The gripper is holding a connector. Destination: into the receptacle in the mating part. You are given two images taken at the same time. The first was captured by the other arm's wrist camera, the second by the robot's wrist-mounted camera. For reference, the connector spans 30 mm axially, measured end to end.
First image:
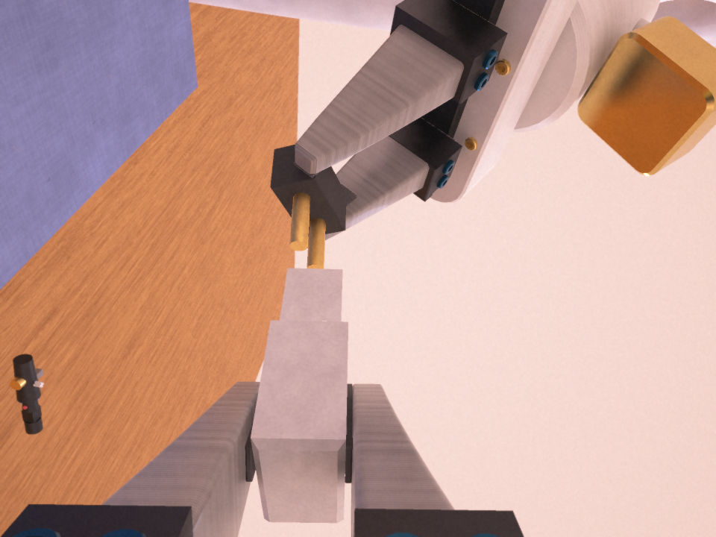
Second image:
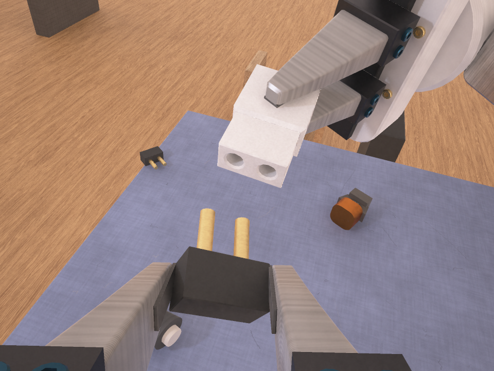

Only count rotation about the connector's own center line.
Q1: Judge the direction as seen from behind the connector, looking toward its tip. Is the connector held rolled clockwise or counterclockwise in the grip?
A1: Clockwise
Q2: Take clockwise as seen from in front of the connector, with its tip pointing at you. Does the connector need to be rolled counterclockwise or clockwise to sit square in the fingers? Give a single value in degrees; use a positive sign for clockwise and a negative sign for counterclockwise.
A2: 25
